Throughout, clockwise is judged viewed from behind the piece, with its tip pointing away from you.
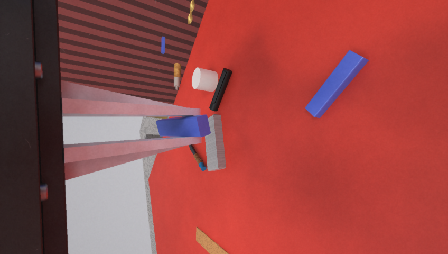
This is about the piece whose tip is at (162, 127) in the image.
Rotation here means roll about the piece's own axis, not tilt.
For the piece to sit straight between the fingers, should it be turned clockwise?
yes
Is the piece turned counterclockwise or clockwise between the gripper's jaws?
counterclockwise
